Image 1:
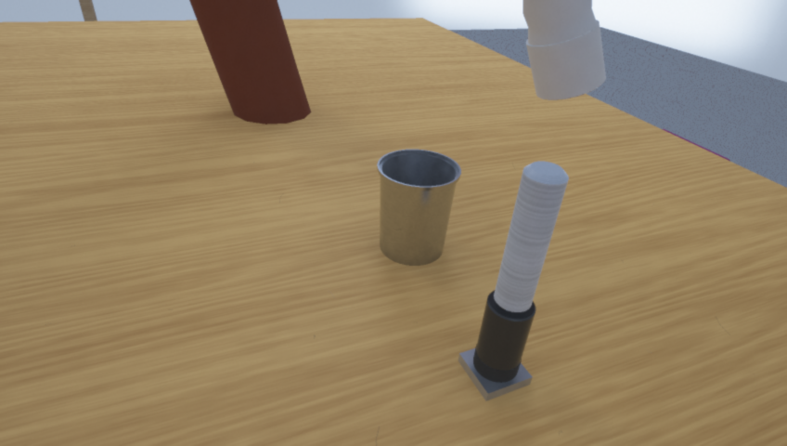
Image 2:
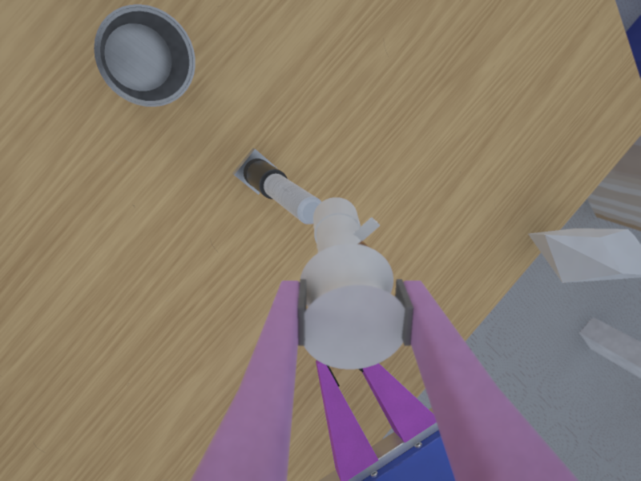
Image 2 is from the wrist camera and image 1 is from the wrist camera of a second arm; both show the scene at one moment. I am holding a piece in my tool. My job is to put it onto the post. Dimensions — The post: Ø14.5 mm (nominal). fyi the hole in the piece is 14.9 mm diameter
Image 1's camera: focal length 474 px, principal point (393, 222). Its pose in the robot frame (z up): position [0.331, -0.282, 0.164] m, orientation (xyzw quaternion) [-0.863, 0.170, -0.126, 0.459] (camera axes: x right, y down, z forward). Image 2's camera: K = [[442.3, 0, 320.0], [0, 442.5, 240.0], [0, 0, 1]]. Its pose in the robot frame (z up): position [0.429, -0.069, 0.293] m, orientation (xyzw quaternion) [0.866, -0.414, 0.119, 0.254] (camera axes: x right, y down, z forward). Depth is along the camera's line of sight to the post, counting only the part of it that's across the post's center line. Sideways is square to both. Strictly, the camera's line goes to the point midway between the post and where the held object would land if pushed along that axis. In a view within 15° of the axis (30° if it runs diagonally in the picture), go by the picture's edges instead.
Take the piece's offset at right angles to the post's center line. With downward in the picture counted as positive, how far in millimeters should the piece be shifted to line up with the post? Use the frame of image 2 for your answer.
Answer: +5.0 mm
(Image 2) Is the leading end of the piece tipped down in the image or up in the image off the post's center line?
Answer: Up
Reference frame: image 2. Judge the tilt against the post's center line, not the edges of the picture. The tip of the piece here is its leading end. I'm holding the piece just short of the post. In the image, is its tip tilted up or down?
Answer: Up
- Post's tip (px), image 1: (547, 168)
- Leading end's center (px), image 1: (570, 85)
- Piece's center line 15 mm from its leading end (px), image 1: (562, 36)
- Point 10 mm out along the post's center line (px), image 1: (554, 139)
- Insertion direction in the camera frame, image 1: [-0.06, 0.84, 0.55]
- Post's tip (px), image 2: (312, 211)
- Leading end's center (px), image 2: (335, 217)
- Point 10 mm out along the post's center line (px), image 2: (320, 217)
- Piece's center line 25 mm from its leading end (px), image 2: (339, 245)
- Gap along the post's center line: 25.4 mm
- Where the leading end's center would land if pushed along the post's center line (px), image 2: (312, 202)
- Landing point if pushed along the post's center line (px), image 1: (549, 162)
